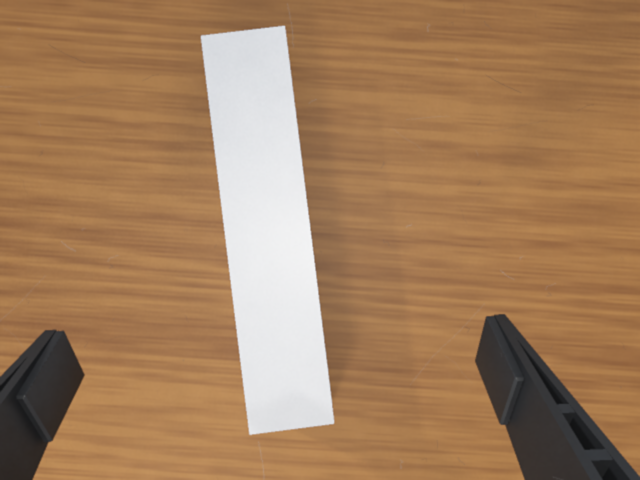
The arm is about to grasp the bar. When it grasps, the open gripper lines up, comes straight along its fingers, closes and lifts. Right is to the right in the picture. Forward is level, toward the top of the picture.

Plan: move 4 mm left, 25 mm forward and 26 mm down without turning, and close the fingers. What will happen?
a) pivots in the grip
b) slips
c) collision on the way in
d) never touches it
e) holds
e

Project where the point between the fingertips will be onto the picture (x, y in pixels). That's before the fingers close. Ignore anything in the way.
[271, 248]

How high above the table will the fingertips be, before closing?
20 mm
